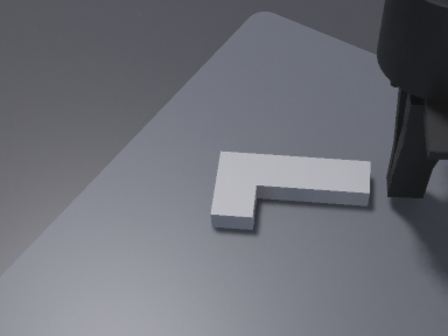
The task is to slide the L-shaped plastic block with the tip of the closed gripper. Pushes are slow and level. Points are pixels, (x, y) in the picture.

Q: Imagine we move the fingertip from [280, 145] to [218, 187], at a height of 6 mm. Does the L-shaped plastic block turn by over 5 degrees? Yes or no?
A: Yes
